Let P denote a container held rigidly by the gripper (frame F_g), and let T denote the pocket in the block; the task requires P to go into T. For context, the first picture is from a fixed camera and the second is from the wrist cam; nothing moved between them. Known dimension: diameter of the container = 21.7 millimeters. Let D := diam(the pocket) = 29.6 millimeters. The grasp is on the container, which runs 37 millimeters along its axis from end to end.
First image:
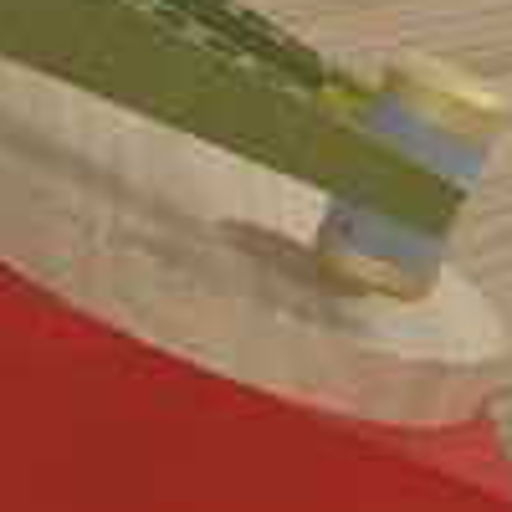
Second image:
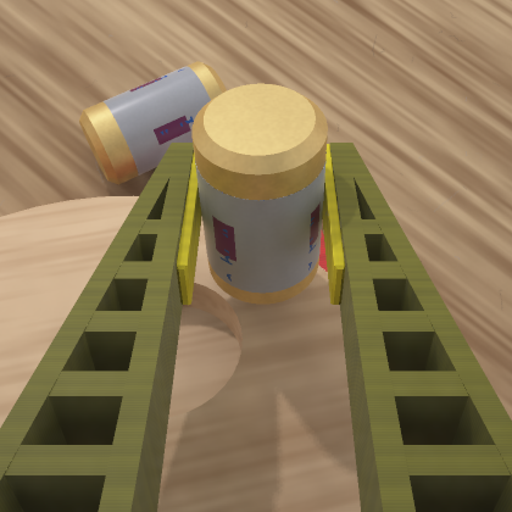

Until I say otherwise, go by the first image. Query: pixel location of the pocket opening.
(292, 259)
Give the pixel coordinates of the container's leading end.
(366, 278)
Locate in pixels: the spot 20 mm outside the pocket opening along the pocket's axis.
(342, 156)
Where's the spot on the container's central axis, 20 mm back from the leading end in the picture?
(413, 168)
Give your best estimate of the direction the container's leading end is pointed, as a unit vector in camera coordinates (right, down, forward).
[-0.39, 0.92, 0.03]
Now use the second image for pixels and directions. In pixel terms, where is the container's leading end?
(263, 262)
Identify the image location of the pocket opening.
(163, 342)
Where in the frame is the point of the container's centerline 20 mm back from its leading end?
(261, 193)
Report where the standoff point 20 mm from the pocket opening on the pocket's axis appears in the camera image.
(151, 274)
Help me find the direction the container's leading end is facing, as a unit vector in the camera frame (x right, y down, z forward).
[0.01, 0.74, 0.67]
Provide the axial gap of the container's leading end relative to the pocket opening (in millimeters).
7.0 mm
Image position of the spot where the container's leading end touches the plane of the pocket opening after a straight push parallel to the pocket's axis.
(264, 285)
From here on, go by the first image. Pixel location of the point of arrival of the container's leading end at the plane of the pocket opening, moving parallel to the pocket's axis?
(348, 315)
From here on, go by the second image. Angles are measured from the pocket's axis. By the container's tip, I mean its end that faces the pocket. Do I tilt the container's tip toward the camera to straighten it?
Yes.
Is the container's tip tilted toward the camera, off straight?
No.
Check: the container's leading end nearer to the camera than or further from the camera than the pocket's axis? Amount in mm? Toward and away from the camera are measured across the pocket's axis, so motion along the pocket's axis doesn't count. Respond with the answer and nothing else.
further, 10.8 mm
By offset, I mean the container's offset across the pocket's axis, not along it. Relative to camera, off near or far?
Far
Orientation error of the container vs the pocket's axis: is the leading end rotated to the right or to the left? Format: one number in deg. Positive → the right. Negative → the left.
1
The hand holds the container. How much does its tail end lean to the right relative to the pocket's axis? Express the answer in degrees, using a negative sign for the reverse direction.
-1
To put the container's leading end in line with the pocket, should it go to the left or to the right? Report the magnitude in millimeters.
left, 20.5 mm
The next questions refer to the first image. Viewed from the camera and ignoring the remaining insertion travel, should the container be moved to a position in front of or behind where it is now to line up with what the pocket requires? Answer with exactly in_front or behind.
behind
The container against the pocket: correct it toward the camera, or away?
away
